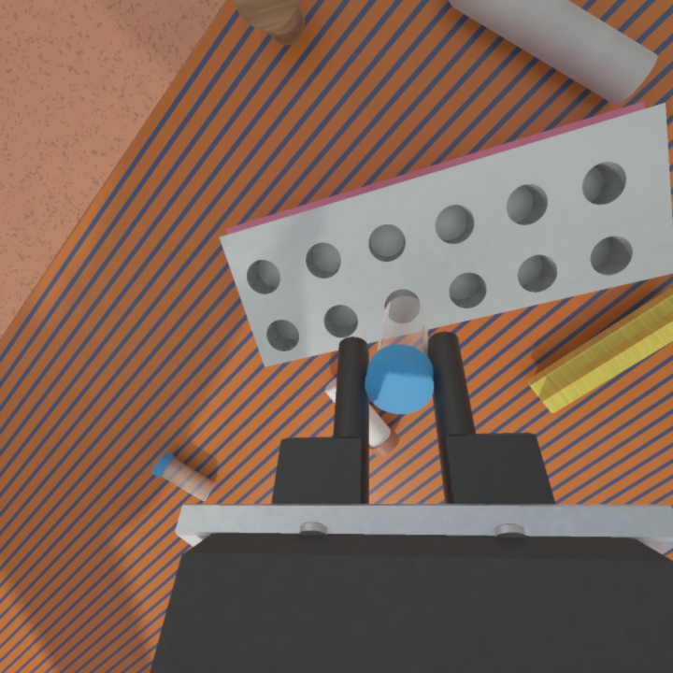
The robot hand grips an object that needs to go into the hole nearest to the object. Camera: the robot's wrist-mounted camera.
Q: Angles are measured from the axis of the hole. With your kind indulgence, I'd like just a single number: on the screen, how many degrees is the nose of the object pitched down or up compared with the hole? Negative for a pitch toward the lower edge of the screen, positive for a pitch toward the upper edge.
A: +11°
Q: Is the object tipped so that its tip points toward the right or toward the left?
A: Its tip points toward the right.
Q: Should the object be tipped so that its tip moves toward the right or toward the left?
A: Its tip should move toward the left.
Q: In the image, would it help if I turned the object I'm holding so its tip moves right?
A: No
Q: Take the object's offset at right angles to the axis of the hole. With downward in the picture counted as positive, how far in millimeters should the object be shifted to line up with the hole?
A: +8.8 mm
